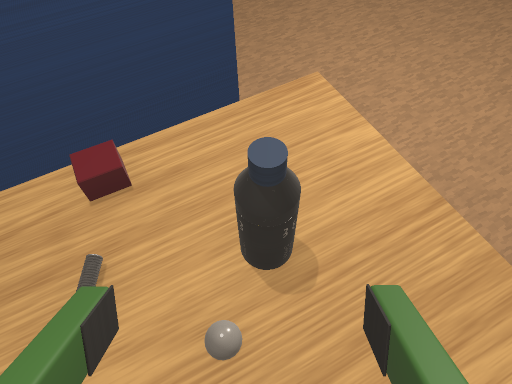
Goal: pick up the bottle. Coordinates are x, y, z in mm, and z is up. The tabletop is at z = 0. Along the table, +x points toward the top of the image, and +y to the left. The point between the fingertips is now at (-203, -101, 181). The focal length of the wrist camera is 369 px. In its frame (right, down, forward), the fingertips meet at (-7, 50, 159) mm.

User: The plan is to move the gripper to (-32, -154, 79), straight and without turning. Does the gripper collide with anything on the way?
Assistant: Yes

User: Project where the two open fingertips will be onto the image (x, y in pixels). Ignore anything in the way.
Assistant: (249, 154) and (365, 153)

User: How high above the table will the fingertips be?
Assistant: 79 mm
